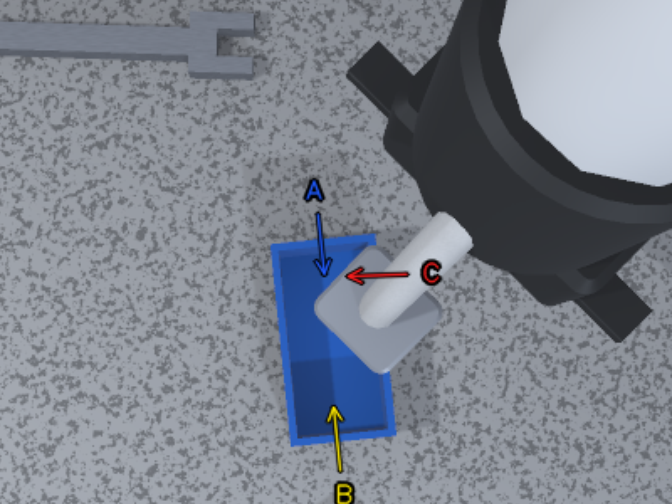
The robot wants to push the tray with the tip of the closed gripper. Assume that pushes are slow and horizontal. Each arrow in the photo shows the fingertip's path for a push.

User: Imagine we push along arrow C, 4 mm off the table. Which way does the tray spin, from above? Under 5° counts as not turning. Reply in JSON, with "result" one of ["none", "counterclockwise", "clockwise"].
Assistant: {"result": "counterclockwise"}
